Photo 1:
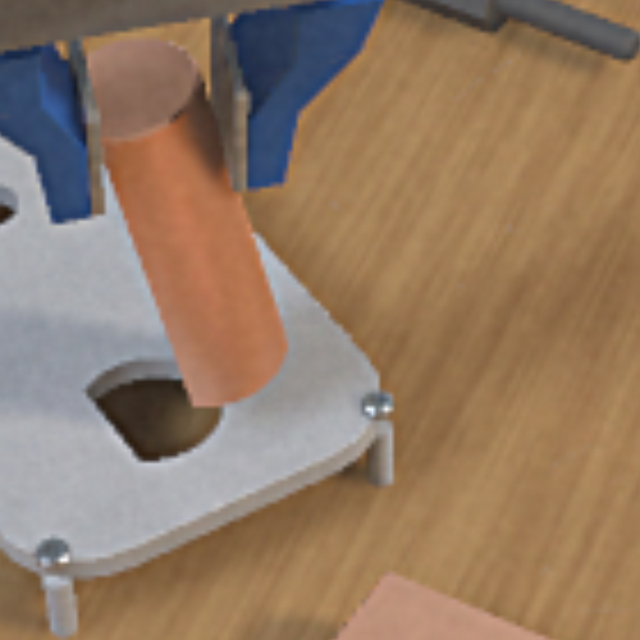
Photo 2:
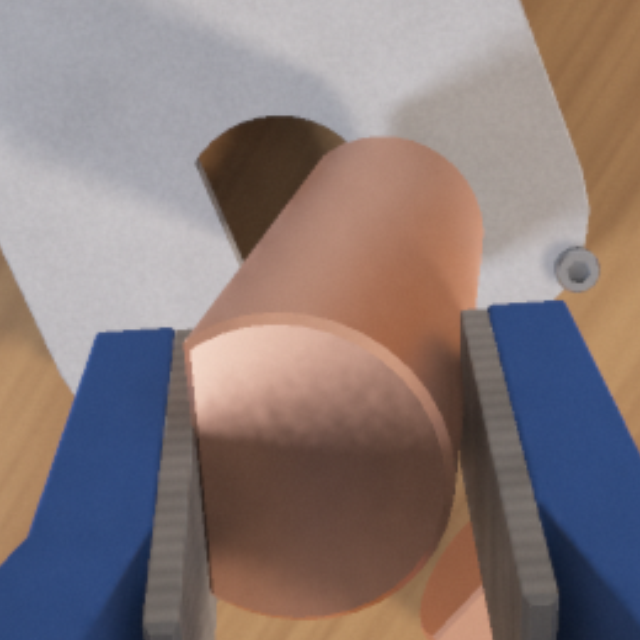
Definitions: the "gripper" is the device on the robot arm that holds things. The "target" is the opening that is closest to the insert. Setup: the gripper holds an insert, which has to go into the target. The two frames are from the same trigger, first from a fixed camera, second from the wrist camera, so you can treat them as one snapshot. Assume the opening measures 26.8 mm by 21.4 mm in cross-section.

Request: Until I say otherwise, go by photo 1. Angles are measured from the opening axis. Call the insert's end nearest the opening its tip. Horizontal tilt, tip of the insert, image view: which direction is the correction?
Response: Left
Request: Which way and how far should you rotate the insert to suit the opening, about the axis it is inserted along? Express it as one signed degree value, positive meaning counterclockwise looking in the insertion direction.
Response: +18°
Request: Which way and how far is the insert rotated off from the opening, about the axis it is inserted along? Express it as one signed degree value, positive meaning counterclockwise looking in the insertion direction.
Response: -18°
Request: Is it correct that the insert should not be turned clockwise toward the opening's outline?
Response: Yes
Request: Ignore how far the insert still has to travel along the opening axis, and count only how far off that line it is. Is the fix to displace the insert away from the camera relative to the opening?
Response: No
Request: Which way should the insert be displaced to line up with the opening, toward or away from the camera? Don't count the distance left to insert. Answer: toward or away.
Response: toward
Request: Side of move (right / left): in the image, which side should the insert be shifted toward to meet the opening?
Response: Left
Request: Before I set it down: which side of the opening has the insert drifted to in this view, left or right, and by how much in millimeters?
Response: Right, 13.6 millimeters
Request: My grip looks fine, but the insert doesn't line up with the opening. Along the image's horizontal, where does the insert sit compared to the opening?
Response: To the right of it.
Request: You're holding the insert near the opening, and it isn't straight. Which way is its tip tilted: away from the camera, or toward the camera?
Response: away
